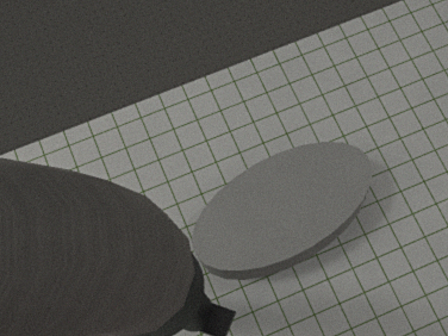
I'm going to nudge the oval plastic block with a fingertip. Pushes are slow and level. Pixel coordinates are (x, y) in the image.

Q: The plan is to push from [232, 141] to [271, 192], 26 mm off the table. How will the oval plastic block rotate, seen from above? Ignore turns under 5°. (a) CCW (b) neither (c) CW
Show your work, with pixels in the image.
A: In the image, it goes mostly down.
The center of mass is at [283, 211]. Projected to the push's height, it's at [283, 206].
The push's line passes through the center of mass.
Pushing down, through the center of mass, slides it with almost no turn.
Answer: b
